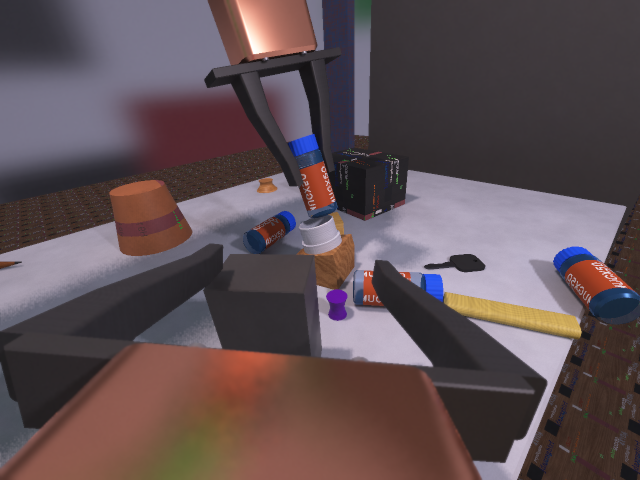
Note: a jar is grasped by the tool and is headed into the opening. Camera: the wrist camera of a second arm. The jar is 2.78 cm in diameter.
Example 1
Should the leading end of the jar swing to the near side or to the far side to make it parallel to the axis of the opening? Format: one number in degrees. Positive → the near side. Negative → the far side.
-4

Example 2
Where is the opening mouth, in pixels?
(315, 221)

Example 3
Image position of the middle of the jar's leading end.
(323, 213)

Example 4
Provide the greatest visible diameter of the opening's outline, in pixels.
33

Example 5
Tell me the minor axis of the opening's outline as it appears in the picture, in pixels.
9

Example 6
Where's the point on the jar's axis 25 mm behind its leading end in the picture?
(315, 187)

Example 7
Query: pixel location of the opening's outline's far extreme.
(314, 217)

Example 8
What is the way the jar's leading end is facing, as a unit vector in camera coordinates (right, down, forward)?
[0.31, 0.90, 0.31]

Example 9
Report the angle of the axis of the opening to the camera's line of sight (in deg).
73

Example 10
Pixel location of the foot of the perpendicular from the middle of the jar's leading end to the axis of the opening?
(314, 218)

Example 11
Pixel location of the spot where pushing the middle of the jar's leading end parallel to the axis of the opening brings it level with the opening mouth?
(324, 216)
